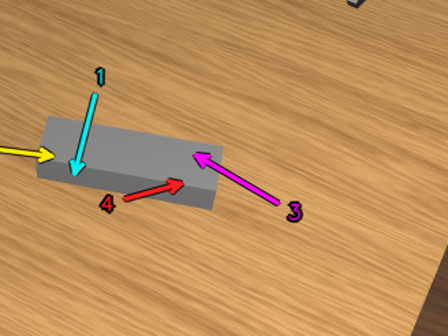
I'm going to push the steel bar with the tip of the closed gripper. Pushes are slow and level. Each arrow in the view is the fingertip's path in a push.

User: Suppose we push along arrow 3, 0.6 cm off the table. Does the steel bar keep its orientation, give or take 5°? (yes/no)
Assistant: no
